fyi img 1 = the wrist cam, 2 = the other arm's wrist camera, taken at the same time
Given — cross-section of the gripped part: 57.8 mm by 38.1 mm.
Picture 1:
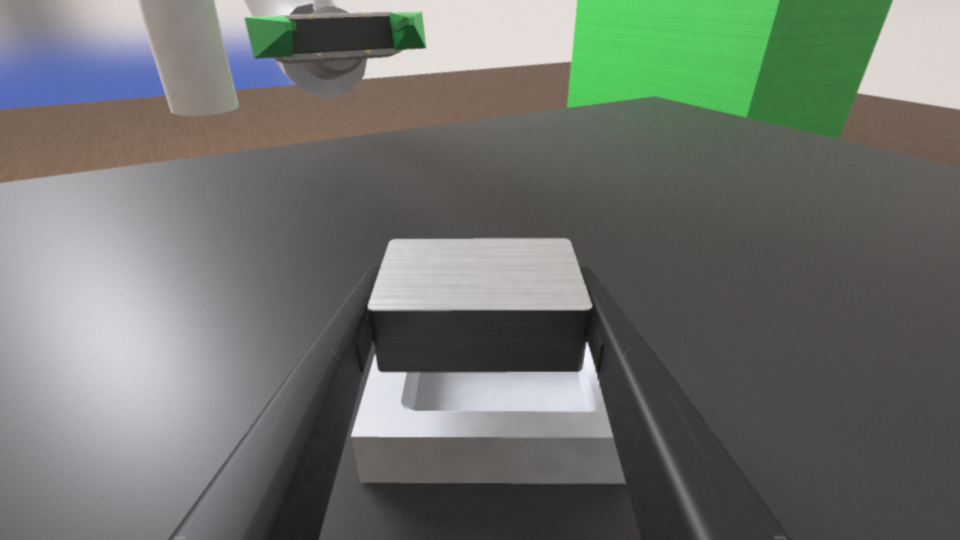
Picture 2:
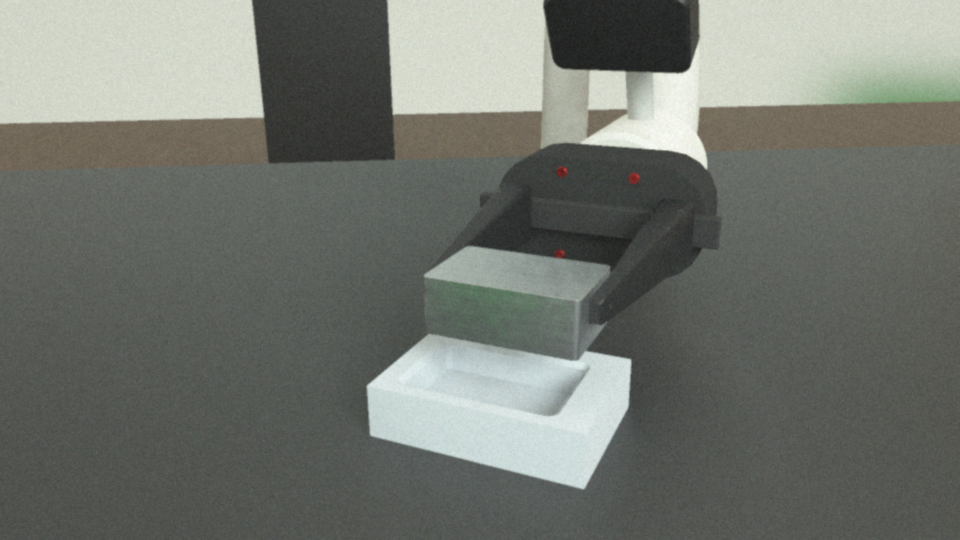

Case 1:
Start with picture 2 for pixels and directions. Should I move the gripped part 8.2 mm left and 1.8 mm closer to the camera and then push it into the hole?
Yes. It's already straight, so go ahead.

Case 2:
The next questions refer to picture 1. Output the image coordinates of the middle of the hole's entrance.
[500, 362]

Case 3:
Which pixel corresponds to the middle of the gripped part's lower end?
[480, 329]

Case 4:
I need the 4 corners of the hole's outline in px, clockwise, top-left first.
[420, 327], [576, 327], [598, 406], [406, 406]

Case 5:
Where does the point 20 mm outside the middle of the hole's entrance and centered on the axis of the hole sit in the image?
[501, 315]

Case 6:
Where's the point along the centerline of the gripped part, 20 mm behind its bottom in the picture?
[479, 275]

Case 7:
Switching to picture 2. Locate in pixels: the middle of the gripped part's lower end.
[517, 326]

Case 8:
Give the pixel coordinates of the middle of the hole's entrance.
[495, 373]

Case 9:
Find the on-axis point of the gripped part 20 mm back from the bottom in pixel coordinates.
[518, 275]

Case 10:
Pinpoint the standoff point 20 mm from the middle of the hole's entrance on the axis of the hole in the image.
[494, 324]

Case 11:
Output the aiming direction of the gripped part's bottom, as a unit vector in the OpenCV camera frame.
[0.00, 0.94, 0.33]

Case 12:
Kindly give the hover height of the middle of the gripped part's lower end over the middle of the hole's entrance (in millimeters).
18.2 mm

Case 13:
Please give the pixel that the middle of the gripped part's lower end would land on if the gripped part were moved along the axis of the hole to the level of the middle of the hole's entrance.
[517, 371]

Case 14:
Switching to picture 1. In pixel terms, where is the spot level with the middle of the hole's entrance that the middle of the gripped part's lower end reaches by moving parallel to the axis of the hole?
[480, 372]
